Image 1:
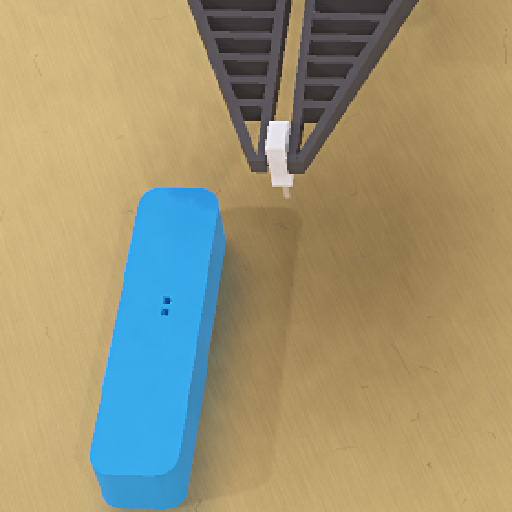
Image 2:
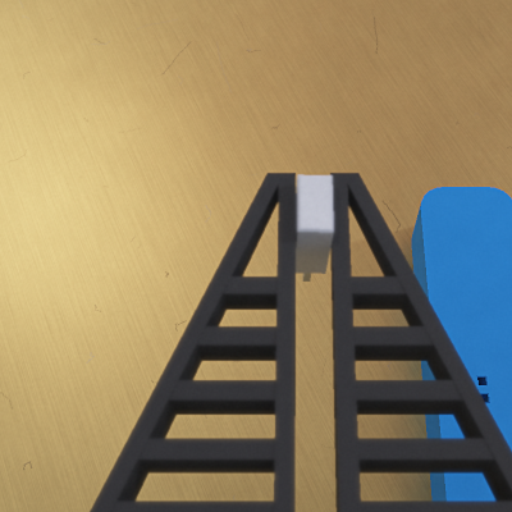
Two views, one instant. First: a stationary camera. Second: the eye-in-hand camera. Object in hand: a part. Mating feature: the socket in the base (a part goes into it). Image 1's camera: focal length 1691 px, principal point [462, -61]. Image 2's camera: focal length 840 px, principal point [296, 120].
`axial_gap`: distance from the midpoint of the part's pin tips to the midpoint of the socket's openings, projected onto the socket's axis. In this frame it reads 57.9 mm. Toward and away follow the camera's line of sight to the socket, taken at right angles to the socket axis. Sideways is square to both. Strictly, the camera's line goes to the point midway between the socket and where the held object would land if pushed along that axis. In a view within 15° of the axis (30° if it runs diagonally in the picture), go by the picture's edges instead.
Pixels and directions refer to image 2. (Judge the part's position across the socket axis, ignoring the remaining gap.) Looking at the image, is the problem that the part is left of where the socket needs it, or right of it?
It's left of it.
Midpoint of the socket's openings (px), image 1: [166, 305]
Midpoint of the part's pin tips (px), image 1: [288, 190]
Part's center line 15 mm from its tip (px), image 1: [280, 152]
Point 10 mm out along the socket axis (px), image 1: [161, 285]
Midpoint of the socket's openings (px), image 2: [483, 389]
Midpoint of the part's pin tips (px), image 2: [306, 266]
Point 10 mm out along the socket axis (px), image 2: [492, 375]
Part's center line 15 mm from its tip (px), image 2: [312, 224]
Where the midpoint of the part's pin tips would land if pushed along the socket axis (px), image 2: [303, 377]
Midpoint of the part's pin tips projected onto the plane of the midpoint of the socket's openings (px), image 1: [305, 318]
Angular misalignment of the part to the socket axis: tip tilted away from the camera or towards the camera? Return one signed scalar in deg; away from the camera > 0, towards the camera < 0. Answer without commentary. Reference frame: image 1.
-2
